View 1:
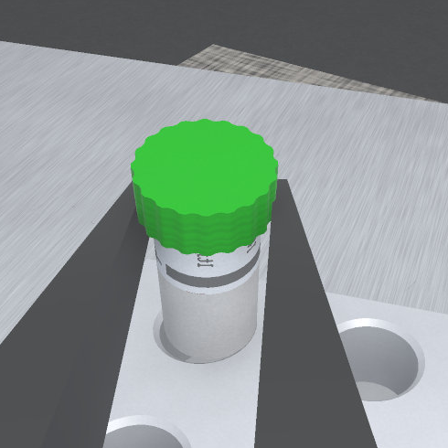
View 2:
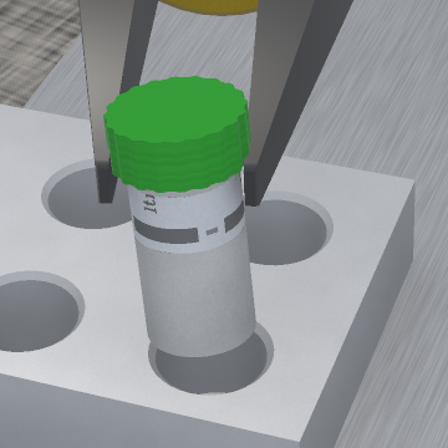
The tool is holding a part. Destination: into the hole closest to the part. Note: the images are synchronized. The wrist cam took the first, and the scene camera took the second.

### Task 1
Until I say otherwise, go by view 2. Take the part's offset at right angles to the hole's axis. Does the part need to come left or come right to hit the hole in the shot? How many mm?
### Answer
Right, 2.0 mm
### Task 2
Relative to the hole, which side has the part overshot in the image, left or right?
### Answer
Left
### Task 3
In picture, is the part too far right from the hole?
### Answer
No
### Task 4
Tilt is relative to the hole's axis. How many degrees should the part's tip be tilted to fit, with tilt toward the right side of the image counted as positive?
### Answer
-3°
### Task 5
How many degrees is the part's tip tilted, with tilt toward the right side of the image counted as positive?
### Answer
3°
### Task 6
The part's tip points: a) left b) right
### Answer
b
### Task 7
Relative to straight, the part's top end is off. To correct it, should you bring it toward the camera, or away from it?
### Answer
toward
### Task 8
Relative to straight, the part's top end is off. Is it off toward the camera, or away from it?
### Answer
away
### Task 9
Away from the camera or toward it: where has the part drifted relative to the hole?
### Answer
Away from it
